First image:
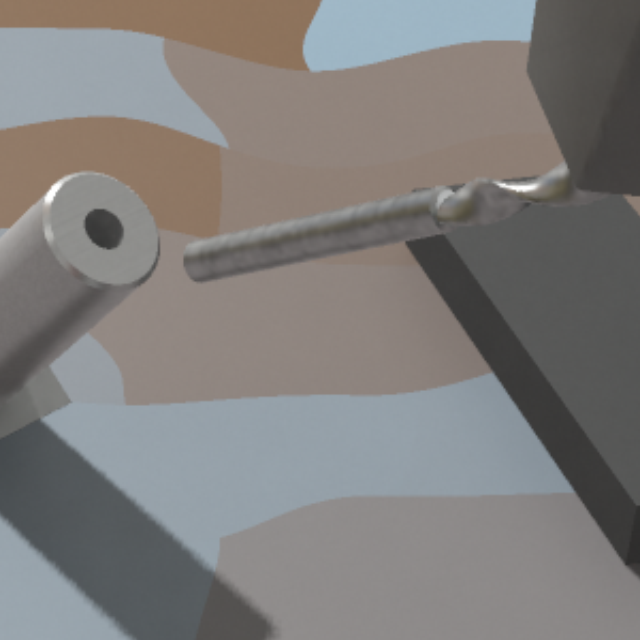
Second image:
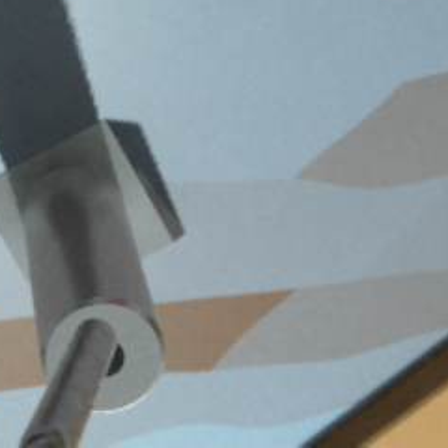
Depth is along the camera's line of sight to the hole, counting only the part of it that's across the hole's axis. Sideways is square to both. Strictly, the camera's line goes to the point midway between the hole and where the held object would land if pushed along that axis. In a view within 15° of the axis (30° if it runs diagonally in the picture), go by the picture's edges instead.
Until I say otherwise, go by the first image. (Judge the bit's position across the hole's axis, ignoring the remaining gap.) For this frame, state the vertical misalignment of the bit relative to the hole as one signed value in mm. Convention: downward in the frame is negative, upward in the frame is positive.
-6.3 mm
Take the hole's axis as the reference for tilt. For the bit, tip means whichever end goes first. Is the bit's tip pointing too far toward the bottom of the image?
No
